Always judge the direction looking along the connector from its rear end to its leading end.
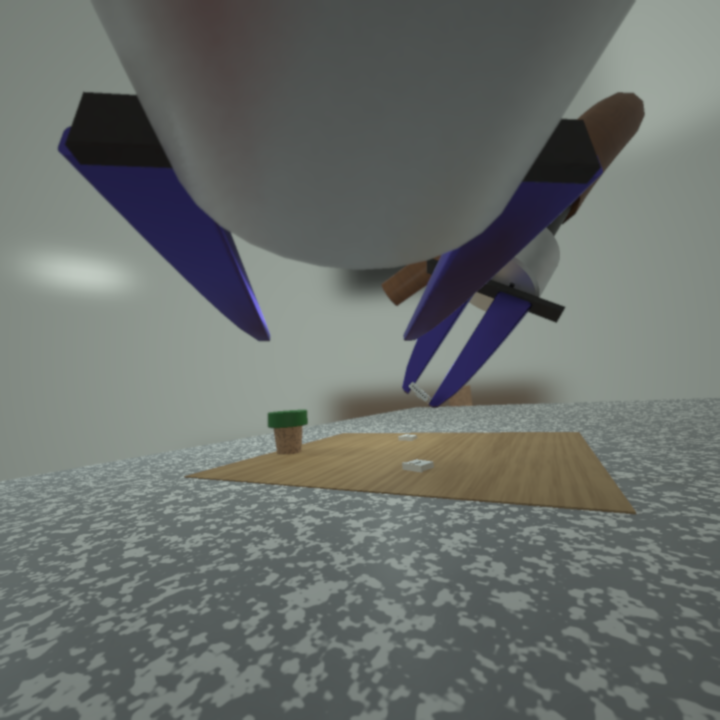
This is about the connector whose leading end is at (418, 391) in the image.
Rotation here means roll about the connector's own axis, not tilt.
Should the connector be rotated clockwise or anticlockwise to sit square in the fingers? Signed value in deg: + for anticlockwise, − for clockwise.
-14
